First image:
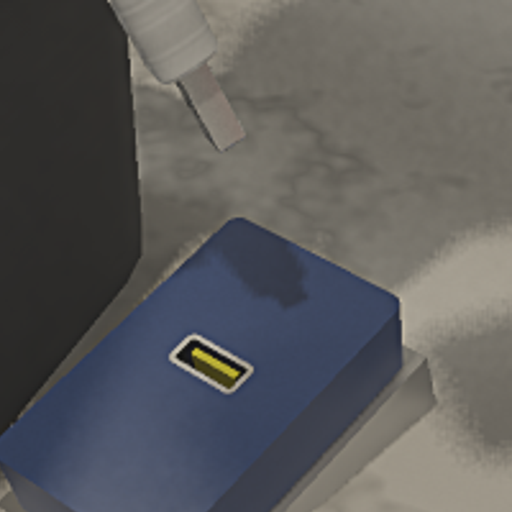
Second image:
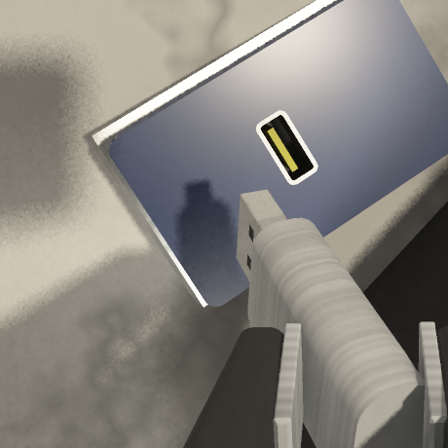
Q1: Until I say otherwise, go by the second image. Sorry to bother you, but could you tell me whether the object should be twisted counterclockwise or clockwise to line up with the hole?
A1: Counterclockwise
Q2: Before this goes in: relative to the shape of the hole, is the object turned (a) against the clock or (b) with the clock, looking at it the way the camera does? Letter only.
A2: b
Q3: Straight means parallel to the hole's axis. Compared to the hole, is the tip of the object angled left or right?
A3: Left.
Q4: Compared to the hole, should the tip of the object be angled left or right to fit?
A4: Right.
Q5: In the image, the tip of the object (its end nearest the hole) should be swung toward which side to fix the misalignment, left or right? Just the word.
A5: right
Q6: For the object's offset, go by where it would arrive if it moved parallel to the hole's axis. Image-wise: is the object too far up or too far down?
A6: Too far down
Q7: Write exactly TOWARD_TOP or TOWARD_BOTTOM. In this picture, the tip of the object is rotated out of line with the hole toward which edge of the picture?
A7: TOWARD_TOP
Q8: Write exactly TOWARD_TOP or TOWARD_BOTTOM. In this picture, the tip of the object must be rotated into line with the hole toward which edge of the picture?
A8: TOWARD_BOTTOM
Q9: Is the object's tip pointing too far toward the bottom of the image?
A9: No
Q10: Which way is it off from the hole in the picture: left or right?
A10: Left
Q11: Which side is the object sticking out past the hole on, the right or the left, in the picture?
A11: left
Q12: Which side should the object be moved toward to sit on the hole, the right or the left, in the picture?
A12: right
